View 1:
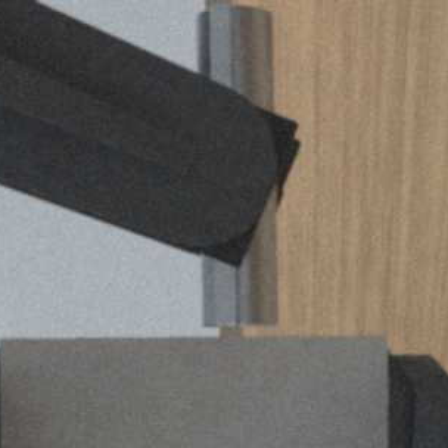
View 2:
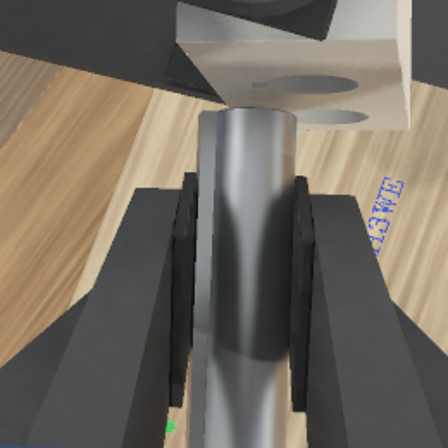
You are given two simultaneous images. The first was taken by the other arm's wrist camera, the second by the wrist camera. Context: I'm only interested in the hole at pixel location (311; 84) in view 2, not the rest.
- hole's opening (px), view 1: [159, 339]
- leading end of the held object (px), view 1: [240, 326]
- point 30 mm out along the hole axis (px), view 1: [157, 80]
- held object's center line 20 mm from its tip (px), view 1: [236, 145]
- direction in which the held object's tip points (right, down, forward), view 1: [0.02, 1.00, 0.04]
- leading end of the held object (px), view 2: [255, 115]
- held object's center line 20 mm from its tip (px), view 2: [247, 312]
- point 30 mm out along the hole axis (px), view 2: [305, 404]
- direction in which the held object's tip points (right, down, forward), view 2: [0.04, -0.99, 0.09]
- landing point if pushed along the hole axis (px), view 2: [255, 103]
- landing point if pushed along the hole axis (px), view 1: [240, 337]

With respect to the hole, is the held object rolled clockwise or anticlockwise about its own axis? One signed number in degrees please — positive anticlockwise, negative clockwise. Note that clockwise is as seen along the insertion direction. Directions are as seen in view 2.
-20

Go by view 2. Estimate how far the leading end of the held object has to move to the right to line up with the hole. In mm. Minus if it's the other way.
5

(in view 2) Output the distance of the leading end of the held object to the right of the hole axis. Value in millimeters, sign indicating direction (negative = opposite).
-5

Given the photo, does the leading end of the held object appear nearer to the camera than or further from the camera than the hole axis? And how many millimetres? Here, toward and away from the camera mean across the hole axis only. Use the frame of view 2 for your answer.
10 mm further

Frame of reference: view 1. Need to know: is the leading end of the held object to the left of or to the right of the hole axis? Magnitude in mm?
9 mm right

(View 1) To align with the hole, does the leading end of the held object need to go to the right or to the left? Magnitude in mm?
9 mm left
